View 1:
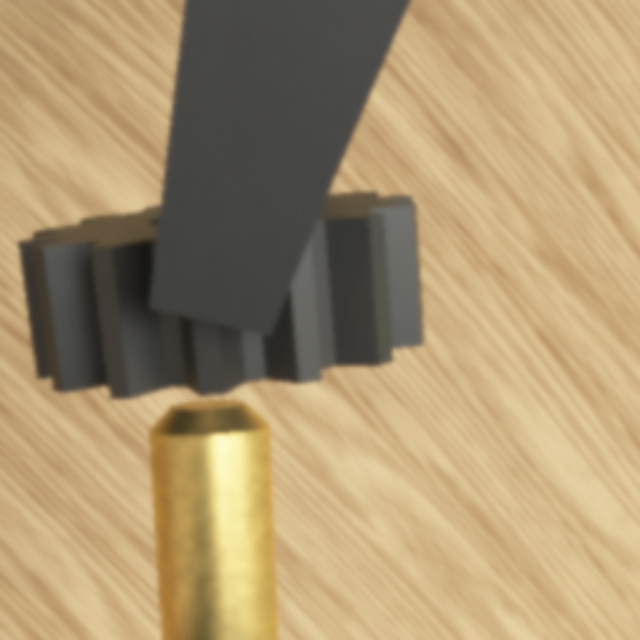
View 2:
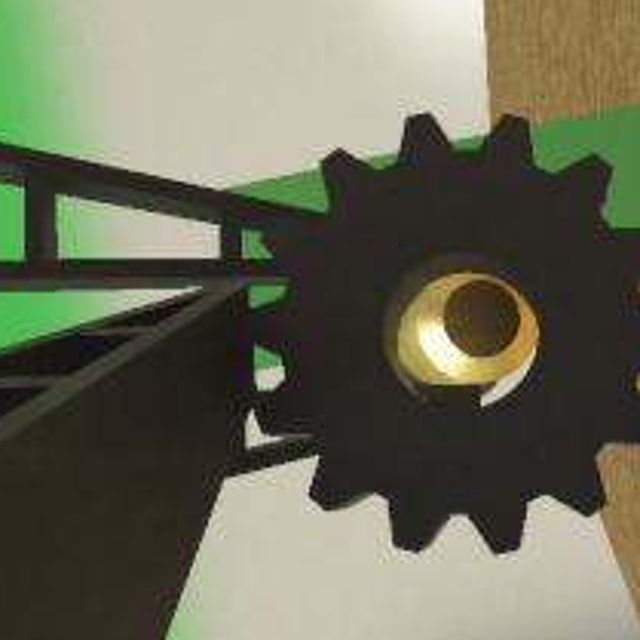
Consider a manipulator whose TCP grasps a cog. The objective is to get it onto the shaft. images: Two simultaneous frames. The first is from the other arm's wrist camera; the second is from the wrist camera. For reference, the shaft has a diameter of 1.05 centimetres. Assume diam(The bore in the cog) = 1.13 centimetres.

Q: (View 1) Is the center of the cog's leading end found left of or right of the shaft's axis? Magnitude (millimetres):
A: Right, 2.1 mm
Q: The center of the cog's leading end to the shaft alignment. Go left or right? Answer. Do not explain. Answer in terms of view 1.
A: Left
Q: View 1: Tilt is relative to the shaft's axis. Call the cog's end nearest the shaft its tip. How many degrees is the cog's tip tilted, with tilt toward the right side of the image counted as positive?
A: 3°
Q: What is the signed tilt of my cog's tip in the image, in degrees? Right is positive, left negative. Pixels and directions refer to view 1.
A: 3°
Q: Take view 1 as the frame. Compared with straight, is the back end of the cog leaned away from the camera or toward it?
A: Toward the camera
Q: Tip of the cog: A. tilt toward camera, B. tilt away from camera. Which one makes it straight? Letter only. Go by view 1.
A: A
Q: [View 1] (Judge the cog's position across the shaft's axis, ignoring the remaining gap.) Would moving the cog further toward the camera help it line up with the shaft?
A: No
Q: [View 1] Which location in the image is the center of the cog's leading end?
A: (230, 349)
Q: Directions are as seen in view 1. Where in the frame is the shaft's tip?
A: (208, 404)
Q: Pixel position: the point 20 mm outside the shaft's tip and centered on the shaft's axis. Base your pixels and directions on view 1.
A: (198, 170)
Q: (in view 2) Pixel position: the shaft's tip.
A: (481, 318)
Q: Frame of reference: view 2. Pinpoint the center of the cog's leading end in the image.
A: (468, 343)
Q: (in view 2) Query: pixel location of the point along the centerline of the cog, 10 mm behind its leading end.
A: (461, 332)
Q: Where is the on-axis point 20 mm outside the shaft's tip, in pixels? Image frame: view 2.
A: (506, 306)
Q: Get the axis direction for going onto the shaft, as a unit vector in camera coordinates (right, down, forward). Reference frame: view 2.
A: [-0.17, 0.07, 0.98]
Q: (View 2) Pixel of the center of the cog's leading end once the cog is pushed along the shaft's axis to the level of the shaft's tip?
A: (463, 345)
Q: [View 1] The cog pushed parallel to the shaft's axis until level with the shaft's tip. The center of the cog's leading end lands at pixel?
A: (232, 405)
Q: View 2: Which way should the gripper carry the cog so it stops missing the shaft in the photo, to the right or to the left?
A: It should carry it to the right.
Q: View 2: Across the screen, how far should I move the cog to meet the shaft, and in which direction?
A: 1.4 mm to the right
